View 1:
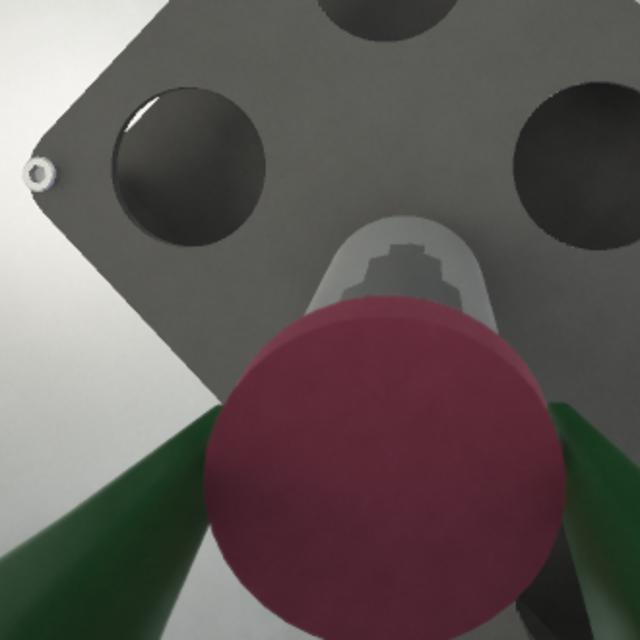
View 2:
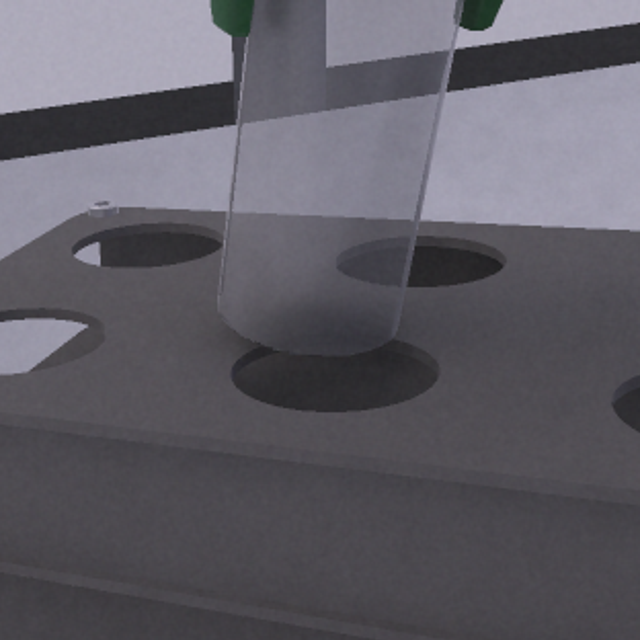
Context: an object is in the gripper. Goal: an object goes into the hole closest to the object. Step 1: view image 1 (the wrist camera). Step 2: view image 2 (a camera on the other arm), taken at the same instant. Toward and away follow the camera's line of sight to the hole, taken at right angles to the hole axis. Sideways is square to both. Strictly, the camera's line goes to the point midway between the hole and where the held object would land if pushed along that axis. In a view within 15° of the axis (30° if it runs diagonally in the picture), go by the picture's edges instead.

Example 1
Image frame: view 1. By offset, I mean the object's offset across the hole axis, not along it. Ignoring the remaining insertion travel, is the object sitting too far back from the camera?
No.
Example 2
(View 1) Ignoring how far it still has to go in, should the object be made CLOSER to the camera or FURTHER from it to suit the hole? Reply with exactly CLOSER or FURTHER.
FURTHER
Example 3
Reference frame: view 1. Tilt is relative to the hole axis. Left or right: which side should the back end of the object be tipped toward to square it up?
Left
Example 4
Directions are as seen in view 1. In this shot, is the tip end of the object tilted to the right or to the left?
It's tilted to the left.
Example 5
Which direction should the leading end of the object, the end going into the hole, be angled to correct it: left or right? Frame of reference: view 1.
right
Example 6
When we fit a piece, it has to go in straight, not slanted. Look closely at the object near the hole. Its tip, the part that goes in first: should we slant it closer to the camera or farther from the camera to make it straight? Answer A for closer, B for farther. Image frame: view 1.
B
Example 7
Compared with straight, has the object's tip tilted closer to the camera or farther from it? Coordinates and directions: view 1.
Closer to the camera.
